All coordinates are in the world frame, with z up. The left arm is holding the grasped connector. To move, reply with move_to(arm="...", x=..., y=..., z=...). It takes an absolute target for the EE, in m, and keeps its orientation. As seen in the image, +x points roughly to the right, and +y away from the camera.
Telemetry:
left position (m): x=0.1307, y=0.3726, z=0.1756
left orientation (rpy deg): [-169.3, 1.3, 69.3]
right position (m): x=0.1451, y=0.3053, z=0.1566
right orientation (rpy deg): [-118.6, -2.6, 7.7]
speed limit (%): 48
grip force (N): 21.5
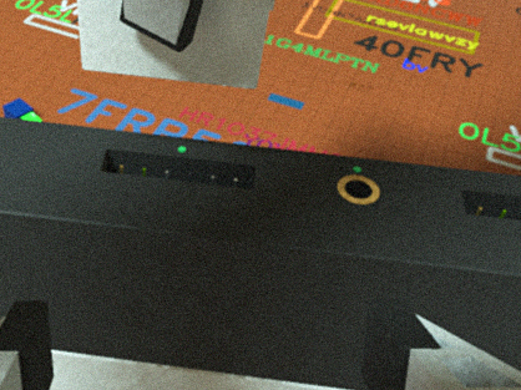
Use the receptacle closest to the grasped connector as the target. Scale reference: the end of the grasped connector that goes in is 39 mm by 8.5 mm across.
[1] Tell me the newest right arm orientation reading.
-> [-118.6, -2.6, 7.7]
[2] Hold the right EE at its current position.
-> move_to(arm="right", x=0.1451, y=0.3053, z=0.1566)
